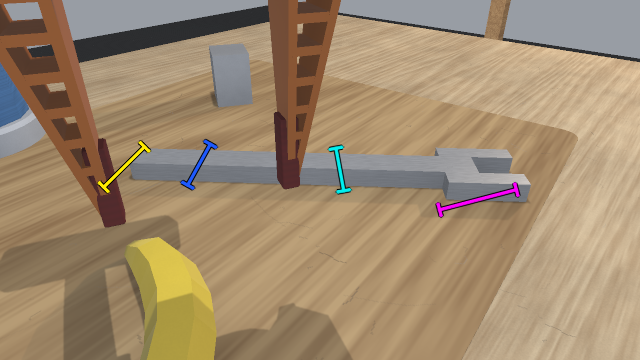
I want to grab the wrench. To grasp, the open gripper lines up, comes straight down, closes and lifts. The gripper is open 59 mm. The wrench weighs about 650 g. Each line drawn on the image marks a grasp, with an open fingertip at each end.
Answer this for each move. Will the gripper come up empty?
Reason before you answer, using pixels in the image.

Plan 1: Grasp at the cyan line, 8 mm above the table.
Open fingertips: [335, 148] and [343, 190]
Way in: clear.
The fingers overlap it by 5 mm from their tips.
Width at the pads: 22 mm
Once gripped, the pads press on it about 5° from head-on.
Weight: about 650 g
Center of mass: [339, 169], 1 mm horizontally from the middle of where it's gripped
The pads can hold that.
Answer: No
